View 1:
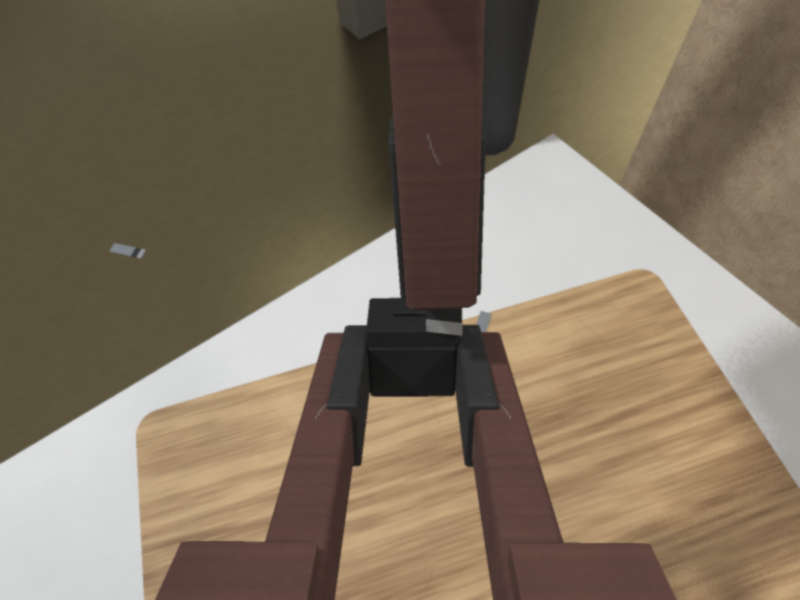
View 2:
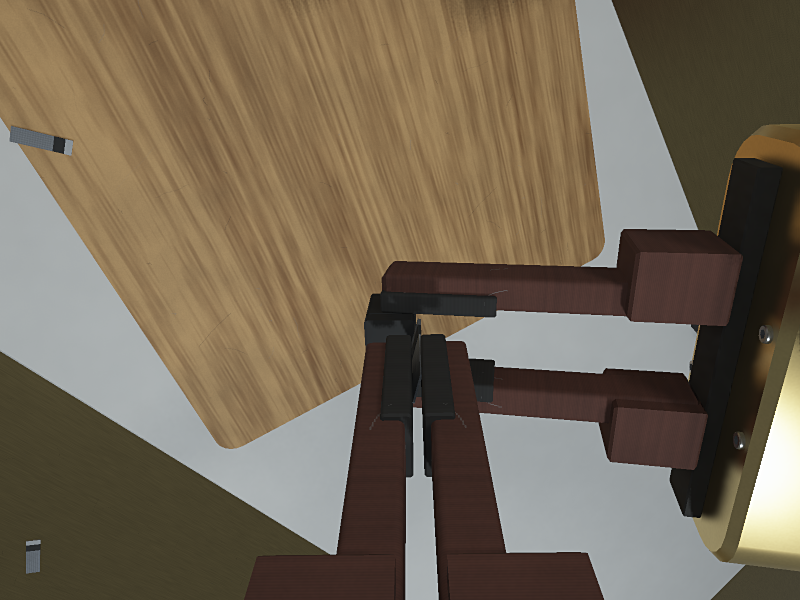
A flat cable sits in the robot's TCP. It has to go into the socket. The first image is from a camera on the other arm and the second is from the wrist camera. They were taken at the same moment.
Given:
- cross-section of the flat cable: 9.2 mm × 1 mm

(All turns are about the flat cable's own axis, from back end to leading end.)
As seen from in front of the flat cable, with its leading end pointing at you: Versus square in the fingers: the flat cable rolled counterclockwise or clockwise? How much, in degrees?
counterclockwise, 13.9 deg
